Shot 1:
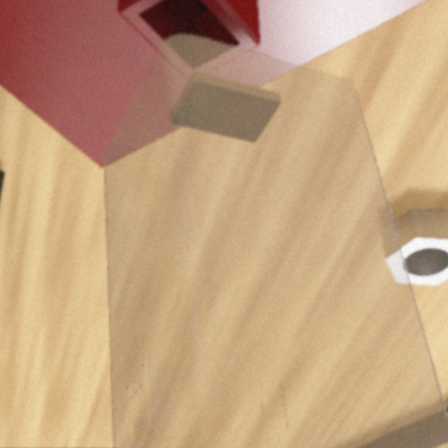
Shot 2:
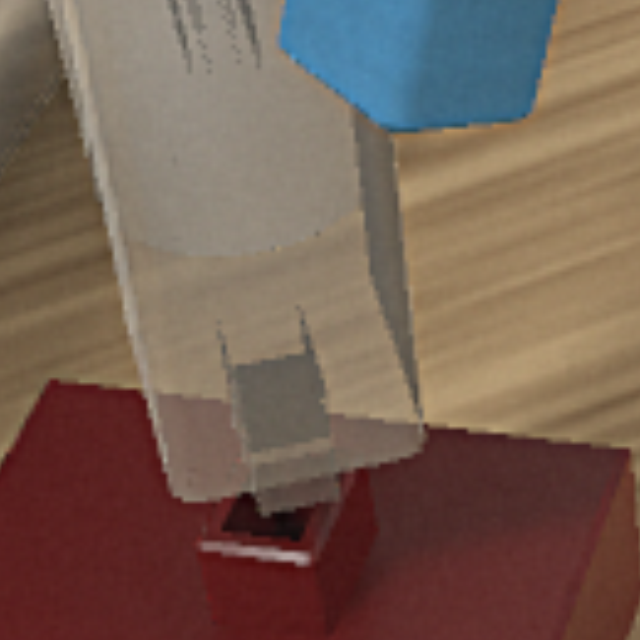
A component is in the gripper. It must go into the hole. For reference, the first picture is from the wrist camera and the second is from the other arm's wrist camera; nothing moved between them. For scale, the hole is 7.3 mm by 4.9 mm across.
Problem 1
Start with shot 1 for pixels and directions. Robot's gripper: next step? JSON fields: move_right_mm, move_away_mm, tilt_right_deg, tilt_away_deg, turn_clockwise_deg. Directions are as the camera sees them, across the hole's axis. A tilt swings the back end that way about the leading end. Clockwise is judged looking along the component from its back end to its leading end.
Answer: {"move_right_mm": -2.2, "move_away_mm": -0.3, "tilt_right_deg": -5, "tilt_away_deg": 0, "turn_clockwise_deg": 30}

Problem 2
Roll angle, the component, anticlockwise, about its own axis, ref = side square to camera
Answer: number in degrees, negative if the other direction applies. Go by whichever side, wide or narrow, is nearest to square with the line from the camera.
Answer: -30.5
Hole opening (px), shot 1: (190, 29)
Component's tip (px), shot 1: (218, 64)
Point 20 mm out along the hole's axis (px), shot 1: (187, 226)
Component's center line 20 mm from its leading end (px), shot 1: (250, 276)
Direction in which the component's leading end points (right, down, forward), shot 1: [-0.12, -0.74, 0.66]
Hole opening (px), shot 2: (279, 494)
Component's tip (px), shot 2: (288, 466)
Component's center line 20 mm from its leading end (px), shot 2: (247, 204)
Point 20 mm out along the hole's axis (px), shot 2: (222, 224)
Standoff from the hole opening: 3.9 mm
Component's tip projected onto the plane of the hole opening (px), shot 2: (298, 515)
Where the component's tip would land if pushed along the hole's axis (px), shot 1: (218, 32)

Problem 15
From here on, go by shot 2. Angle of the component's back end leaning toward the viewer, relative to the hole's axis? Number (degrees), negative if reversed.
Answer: 4.7

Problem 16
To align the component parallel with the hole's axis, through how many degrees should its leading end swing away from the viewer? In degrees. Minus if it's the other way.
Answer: -4.7
